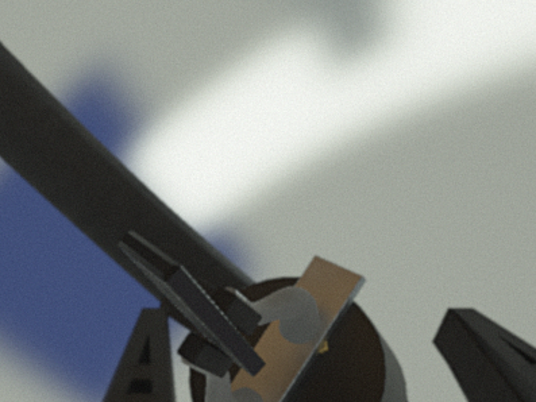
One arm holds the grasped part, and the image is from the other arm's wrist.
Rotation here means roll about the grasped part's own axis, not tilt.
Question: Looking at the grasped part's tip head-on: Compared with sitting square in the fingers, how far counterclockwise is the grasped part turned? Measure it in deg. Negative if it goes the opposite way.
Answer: -5
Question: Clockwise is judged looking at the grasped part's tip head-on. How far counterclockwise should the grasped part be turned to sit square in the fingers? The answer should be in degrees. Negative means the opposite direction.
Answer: +5
